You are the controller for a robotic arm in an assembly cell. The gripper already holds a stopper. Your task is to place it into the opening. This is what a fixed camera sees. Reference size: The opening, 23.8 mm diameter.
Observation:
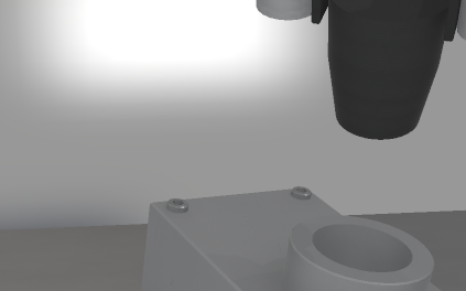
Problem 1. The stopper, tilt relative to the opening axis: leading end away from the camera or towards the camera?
away
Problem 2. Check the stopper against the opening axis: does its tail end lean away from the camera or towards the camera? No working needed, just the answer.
towards
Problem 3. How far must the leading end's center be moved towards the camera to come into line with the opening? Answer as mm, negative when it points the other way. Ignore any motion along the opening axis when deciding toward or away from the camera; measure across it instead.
4.5
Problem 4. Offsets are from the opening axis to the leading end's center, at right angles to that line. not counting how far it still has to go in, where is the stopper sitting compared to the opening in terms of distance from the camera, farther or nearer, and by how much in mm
farther, 4.5 mm
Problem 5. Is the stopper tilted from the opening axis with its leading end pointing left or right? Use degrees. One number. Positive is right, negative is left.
6
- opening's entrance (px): (362,247)
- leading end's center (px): (377,115)
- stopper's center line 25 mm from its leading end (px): (388,8)
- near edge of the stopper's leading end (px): (372,139)
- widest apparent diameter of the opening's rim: 102 px
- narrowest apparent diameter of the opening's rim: 43 px
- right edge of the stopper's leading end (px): (418,120)
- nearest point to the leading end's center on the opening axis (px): (391,125)
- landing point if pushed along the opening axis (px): (349,235)
